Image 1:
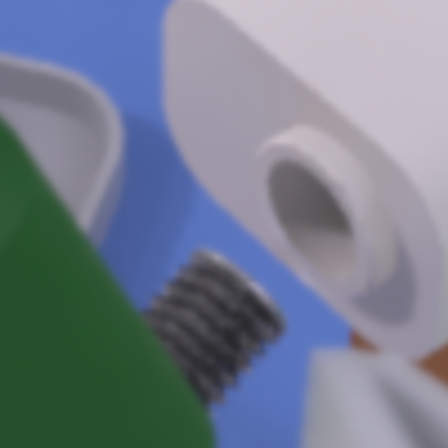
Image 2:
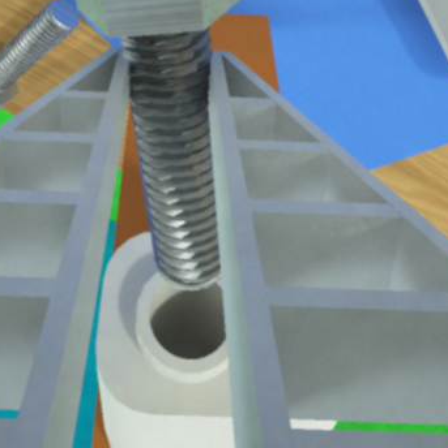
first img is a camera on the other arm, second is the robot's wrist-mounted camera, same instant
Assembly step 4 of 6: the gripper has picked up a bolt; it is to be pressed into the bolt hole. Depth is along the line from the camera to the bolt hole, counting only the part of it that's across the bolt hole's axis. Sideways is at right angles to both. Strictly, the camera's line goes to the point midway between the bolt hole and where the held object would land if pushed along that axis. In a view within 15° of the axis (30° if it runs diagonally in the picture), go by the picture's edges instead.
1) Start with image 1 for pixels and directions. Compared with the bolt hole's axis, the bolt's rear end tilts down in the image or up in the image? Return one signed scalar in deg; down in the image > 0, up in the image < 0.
16
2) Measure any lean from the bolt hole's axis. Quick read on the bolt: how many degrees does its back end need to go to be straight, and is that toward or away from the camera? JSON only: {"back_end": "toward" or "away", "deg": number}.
{"back_end": "toward", "deg": 10}
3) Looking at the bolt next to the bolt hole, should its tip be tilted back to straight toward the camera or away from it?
Its tip should be tilted back away from the camera.
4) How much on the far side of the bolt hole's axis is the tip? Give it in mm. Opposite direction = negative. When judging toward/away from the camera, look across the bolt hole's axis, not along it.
5.0
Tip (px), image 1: [242, 288]
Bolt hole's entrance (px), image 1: [311, 219]
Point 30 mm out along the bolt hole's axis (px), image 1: [124, 331]
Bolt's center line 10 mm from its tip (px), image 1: [191, 345]
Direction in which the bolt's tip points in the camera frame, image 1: [0.68, -0.70, 0.22]
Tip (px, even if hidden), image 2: [193, 259]
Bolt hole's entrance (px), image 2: [190, 313]
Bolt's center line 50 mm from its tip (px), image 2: [166, 41]
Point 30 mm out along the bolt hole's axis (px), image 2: [198, 239]
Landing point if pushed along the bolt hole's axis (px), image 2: [191, 284]
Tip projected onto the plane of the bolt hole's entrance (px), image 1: [308, 249]
